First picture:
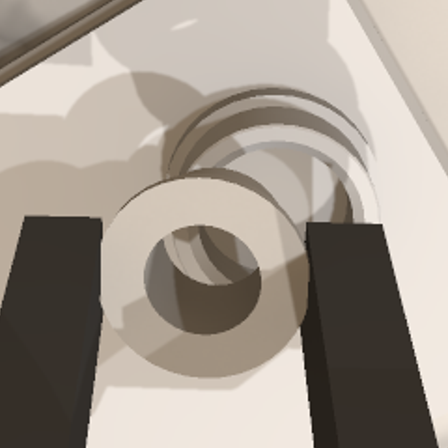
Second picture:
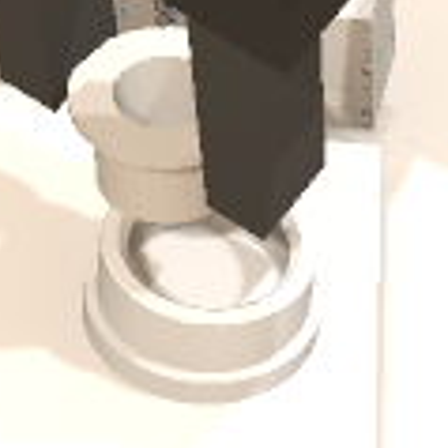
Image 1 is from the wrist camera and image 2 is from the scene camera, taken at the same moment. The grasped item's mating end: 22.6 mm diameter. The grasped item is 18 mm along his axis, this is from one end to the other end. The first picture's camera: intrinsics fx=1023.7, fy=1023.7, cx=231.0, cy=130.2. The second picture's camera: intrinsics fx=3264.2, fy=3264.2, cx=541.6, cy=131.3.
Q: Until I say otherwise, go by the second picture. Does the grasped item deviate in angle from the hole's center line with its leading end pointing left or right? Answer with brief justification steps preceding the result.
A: Leading end at [167, 173]
10 mm back along its center line: [166, 127]
If it were straight, that would be at [171, 129]
The difference has a component of 5.2 px left
At about 6.43 px/mm, that's 5.2 / 6.43 = 0.8 mm
Its rear end leans asin(0.8 / 10) = 5° that way, so its leading end points right
Final answer: Right

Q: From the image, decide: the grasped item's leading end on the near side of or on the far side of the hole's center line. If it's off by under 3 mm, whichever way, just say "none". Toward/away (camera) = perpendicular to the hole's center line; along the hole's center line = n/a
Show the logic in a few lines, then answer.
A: The second picture: leading end at [167, 173], hole at [210, 240]
The first picture: leading end at [215, 235], hole at [276, 226]
Let g be the gap along the axis, d the offset away from the second picture's camera, and s the offset to the right in the second picture
s ≈ -7.9 mm
In the second picture it looks 9.7 mm out along the axis: 0.67 g + 0.74 d + 0.01 s = 9.7
In the first picture it looks 0.4 mm out along the axis: 0.36 g - 0.86 d - 0.36 s = 0.4
Solving: g = 7.8 mm, d = 6.1 mm
Final answer: Far side

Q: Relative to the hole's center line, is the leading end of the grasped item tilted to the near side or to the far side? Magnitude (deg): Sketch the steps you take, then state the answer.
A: If it were straight, the grasped item would be seen about 43° from end-on
It's seen about 46° from end-on
Its rear end leans 46 - 43 = 3° to the far side, so its leading end points to the near side
Final answer: Near side, 3 deg

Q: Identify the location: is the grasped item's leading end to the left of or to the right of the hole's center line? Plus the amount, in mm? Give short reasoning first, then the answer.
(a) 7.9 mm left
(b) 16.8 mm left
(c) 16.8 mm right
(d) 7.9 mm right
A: Leading end at [167, 173], hole at [210, 240]
Gap along the axis ≈ 7.9 mm
Pushed straight in, it lands at [163, 207]
Its miss has a component of 50.0 px left
Scale that way ≈ 6.29 px/mm
Offset = 50.0 / 6.29 = 7.9 mm
Final answer: a
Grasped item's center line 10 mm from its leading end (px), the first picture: [208, 260]
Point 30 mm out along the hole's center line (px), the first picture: [285, 304]
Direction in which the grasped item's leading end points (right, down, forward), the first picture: [0.09, -0.26, 0.96]
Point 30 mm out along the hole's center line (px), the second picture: [226, 108]
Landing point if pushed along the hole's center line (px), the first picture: [216, 218]

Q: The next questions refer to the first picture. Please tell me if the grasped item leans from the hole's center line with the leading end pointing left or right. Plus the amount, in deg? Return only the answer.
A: Right, 5 deg

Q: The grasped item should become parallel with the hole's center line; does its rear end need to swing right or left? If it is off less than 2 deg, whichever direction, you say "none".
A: Right
